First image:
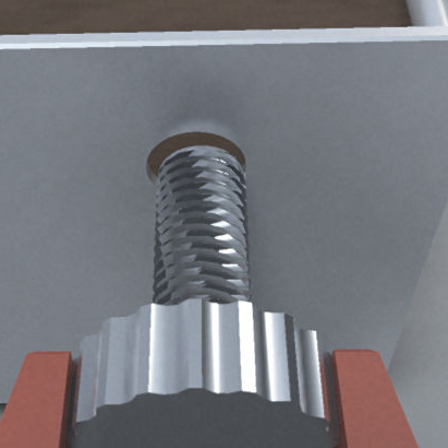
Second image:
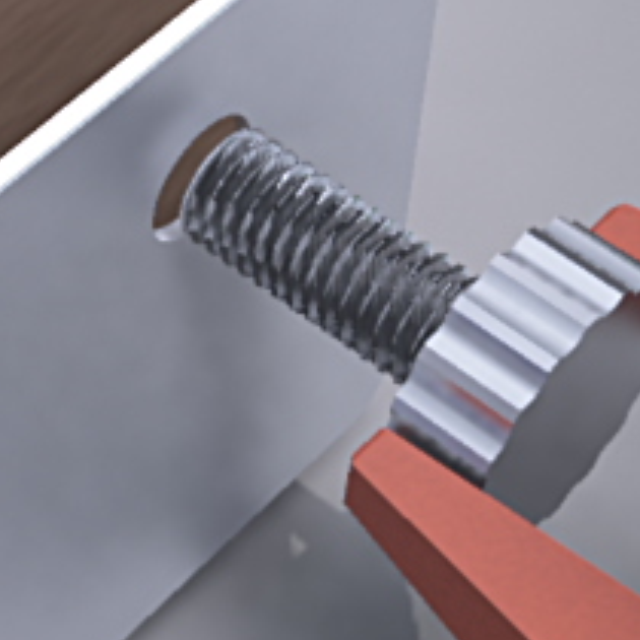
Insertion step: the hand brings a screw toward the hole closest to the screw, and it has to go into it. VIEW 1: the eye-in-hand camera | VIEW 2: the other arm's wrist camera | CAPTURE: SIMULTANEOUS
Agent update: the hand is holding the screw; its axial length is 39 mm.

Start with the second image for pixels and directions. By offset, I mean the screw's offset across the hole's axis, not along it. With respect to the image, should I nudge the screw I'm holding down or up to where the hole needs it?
down

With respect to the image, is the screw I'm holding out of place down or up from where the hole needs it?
up
